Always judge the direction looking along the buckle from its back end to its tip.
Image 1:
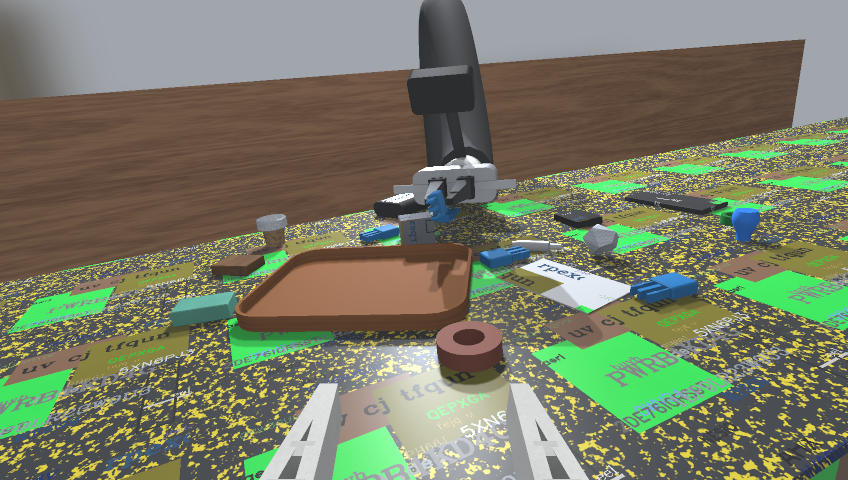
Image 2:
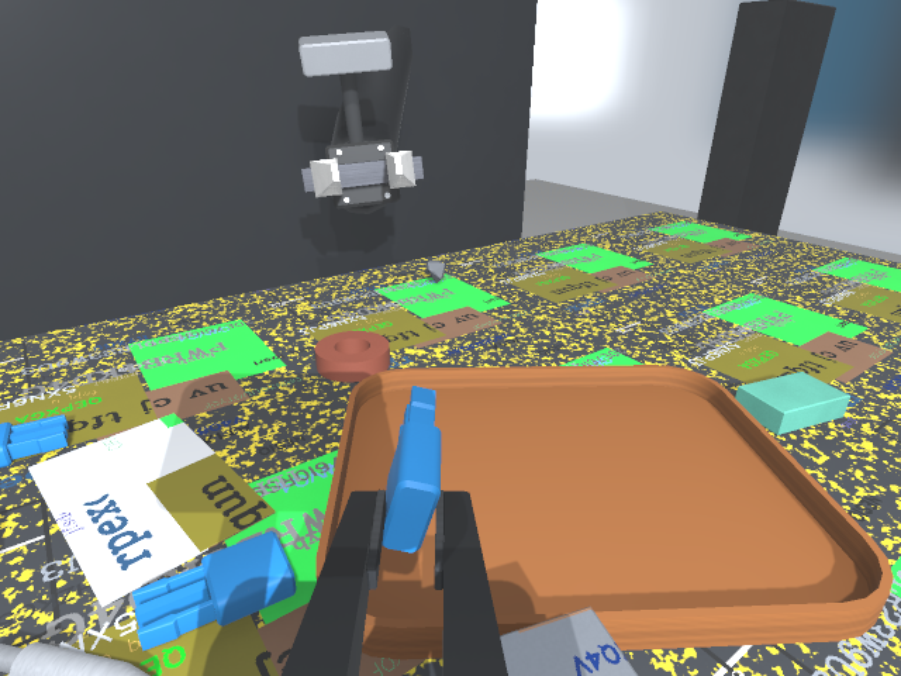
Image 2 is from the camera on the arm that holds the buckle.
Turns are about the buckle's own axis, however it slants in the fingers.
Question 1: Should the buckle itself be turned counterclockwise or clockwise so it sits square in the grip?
counterclockwise
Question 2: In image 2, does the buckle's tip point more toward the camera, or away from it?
away
